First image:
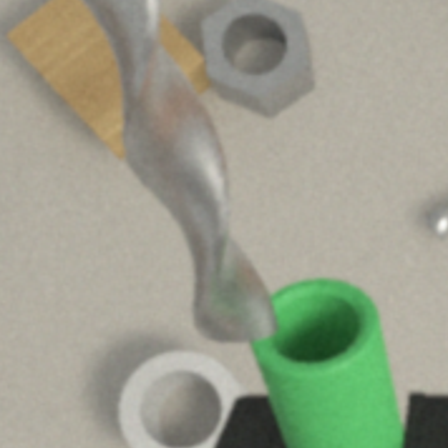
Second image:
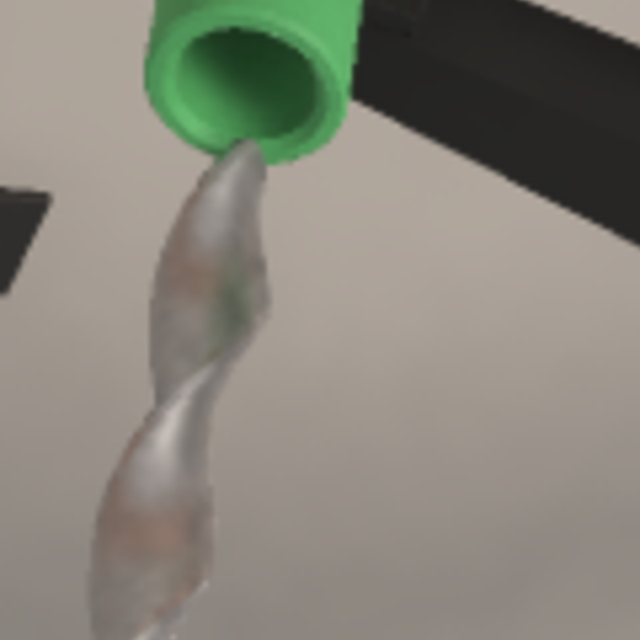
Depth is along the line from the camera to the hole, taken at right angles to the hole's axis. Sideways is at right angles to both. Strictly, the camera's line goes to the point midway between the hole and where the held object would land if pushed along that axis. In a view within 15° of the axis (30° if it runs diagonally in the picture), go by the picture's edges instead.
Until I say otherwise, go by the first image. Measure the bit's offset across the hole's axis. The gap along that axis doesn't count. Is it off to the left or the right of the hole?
left
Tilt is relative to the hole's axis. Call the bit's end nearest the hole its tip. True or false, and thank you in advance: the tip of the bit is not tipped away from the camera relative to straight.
True
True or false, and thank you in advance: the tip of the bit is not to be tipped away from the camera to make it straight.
False
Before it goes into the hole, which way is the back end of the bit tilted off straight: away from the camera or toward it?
The back end is tilted 3.1° away from the camera.
